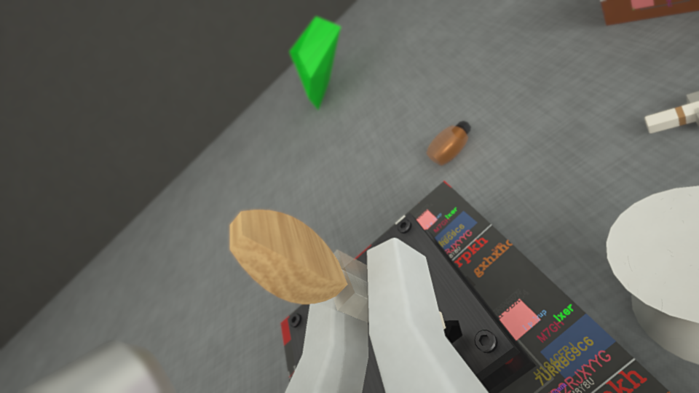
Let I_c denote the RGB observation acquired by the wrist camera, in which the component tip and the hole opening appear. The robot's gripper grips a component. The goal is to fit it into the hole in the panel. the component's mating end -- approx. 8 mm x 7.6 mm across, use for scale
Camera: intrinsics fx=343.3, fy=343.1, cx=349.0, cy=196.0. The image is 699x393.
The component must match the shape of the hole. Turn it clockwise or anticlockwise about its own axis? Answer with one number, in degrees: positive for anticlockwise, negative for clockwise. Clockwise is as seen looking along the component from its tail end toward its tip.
0
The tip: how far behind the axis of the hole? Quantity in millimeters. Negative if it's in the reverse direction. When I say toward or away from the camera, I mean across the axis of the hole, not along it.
0
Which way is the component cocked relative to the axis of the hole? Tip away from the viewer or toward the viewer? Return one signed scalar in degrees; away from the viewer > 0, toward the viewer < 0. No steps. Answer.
-3
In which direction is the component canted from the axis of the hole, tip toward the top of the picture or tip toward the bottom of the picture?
Up
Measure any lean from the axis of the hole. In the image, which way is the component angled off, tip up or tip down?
Tip up
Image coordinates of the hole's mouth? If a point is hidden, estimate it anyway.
(450, 331)
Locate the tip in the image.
(434, 324)
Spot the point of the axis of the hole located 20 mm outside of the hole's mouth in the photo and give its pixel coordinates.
(420, 309)
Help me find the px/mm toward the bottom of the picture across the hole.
3.1
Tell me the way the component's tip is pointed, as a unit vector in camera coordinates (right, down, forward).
[0.70, 0.47, 0.54]
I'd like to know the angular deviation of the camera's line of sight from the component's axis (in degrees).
36
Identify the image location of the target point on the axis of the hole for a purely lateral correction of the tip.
(435, 320)
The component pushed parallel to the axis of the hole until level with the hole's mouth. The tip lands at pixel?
(450, 334)
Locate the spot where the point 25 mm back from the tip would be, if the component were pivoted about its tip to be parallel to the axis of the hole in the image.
(390, 293)
